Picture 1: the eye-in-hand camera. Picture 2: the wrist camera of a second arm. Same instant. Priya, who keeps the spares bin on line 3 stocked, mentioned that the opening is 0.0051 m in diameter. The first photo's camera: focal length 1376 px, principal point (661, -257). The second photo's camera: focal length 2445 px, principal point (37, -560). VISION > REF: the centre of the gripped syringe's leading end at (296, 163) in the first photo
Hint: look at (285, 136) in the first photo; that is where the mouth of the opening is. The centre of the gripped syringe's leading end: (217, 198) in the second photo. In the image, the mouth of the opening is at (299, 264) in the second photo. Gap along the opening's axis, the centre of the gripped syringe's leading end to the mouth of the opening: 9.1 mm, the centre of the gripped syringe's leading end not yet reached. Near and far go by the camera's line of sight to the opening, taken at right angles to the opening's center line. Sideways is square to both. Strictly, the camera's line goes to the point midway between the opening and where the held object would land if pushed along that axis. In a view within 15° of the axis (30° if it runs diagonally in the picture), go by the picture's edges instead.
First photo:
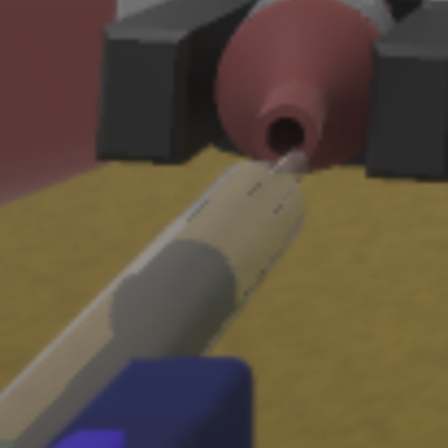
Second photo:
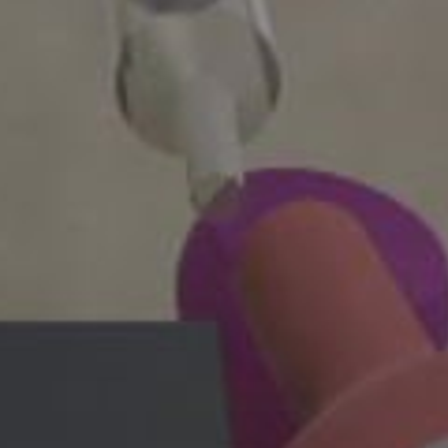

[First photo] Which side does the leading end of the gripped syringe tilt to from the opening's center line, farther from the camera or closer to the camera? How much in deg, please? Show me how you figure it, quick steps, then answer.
Leading end at (296, 163)
50 mm back along its center line: (131, 353)
If it were straight, that would be at (243, 324)
The difference has a component of 62.4 px farther from the camera
At about 11.65 px/mm, that's 62.4 / 11.65 = 5.4 mm
Its rear end leans asin(5.4 / 50) = 6° that way, so its leading end points closer to the camera
Answer: closer, 6°

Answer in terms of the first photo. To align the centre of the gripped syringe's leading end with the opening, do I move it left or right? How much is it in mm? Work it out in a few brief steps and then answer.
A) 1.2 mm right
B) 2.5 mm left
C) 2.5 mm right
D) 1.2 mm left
Leading end at (296, 163), opening at (285, 136)
Gap along the axis ≈ 9.1 mm
Pushed straight in, it lands at (303, 143)
Its miss has a component of 19.2 px right
Scale that way ≈ 7.73 px/mm
Offset = 19.2 / 7.73 = 2.5 mm
Answer: B

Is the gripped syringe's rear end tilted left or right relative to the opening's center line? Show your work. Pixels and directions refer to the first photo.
Leading end at (296, 163)
50 mm back along its center line: (131, 353)
If it were straight, that would be at (243, 324)
The difference has a component of 96.2 px left
At about 11.48 px/mm, that's 96.2 / 11.48 = 8.4 mm
Its rear end leans asin(8.4 / 50) = 10° that way, so its leading end points right
Answer: left

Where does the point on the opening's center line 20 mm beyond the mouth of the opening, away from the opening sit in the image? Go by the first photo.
(267, 182)

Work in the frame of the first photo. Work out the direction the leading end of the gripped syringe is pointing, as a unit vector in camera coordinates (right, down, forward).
[0.03, -0.03, 1.00]

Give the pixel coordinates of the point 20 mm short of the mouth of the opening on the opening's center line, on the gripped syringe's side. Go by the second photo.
(206, 91)

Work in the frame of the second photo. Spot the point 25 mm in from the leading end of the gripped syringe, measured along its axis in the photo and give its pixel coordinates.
(187, 21)

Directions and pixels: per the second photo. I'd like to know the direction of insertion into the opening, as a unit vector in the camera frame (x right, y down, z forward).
[0.21, 0.25, -0.95]

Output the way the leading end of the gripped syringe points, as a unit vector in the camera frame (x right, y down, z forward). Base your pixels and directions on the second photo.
[0.01, 0.20, -0.98]

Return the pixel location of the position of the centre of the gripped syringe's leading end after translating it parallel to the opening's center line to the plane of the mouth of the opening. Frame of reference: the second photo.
(260, 282)
